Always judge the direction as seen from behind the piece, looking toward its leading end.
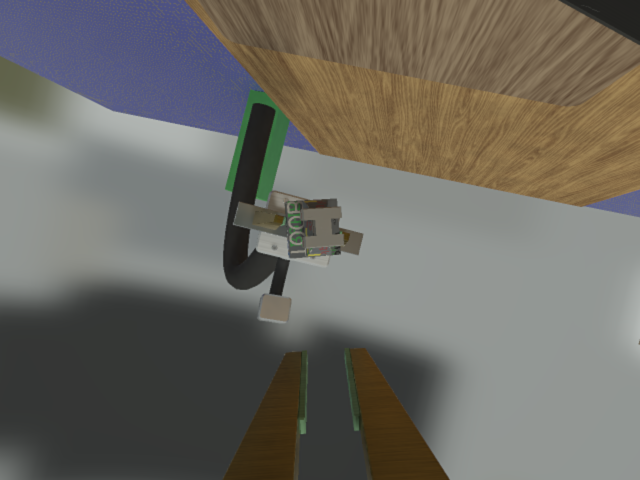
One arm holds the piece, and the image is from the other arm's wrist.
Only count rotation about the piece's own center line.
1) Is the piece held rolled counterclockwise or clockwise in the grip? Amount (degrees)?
Clockwise, 18°

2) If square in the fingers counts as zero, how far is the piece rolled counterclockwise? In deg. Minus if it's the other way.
-18
